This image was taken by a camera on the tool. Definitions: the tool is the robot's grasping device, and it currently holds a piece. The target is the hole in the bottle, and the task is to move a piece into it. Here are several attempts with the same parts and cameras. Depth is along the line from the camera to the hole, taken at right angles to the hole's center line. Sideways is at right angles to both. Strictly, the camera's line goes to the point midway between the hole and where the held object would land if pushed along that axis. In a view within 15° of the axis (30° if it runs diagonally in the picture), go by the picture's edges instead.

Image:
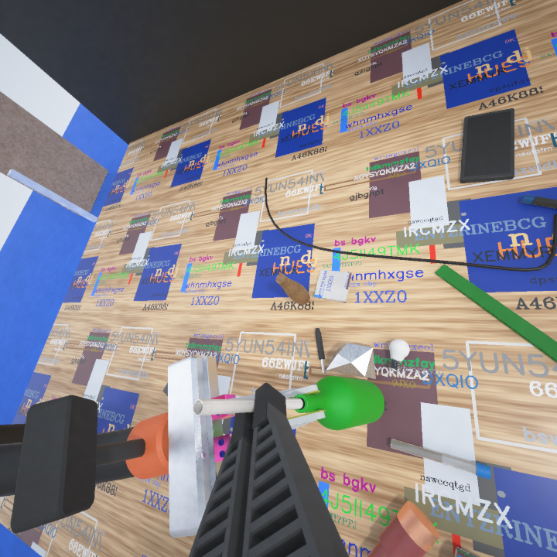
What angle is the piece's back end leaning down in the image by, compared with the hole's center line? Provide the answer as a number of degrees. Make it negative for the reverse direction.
0
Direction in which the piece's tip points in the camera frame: [0.56, 0.33, 0.76]

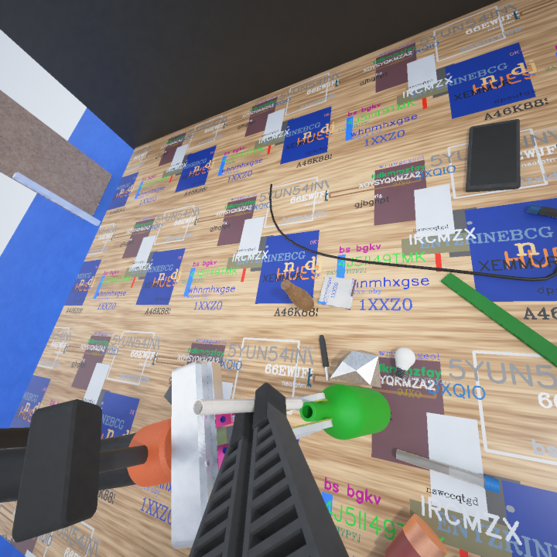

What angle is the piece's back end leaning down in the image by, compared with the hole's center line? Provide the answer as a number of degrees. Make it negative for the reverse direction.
1
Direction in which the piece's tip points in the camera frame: [0.56, 0.33, 0.76]

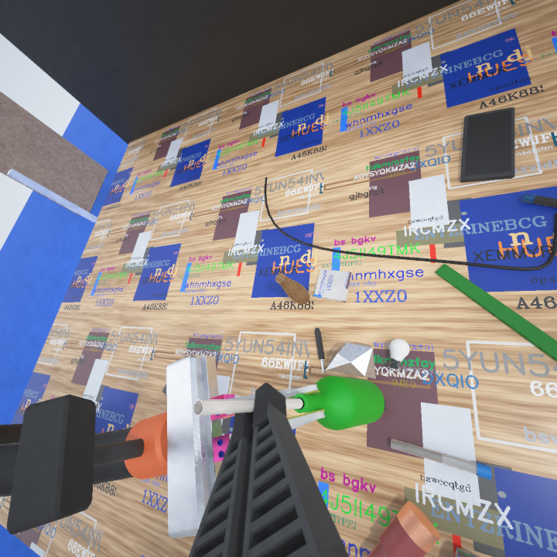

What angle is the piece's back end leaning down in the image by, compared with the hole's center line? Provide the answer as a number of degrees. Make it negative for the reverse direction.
0
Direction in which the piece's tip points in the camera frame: [0.56, 0.33, 0.76]

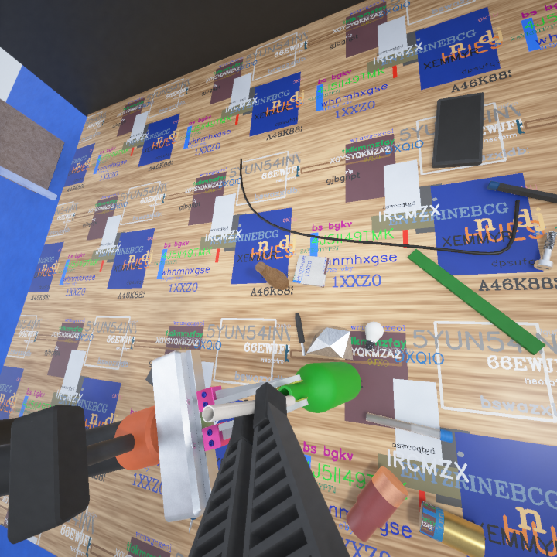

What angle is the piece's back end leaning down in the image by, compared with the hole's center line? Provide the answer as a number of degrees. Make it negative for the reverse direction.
-2
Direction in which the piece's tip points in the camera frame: [0.45, 0.31, 0.84]

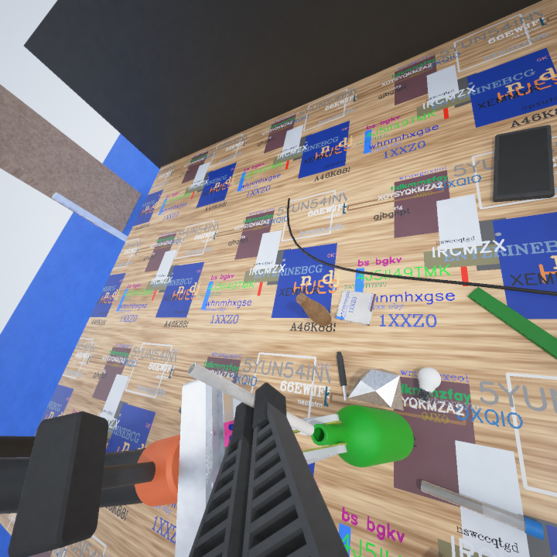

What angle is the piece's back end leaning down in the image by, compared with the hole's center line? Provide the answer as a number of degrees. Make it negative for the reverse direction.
-17
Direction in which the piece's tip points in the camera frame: [0.72, 0.57, 0.40]

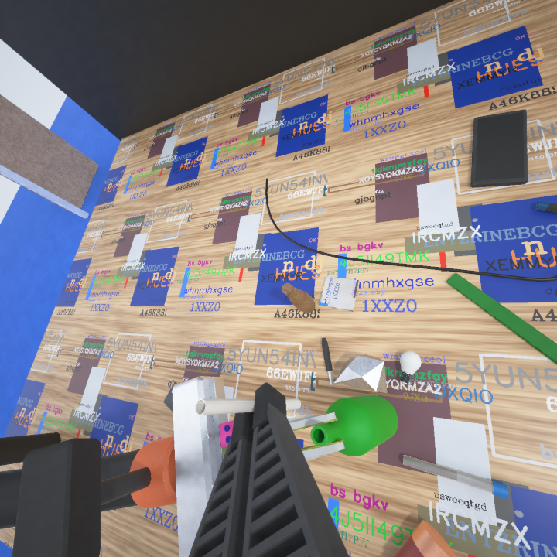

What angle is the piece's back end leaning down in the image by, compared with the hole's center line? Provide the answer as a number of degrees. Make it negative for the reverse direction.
-2
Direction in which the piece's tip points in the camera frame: [0.54, 0.34, 0.77]

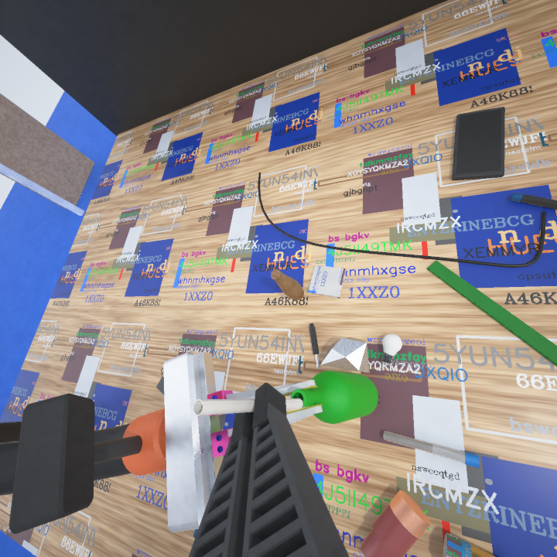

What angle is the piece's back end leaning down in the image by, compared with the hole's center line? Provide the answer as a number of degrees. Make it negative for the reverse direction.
-1
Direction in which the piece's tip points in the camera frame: [0.56, 0.33, 0.76]
